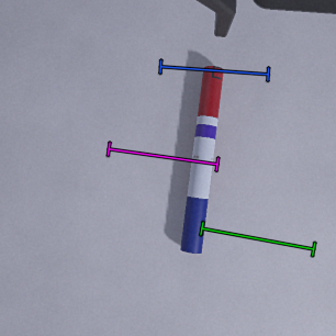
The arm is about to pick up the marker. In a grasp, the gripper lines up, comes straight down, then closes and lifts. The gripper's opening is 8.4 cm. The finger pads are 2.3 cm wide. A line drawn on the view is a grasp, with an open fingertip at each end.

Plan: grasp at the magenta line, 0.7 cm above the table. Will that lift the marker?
Yes
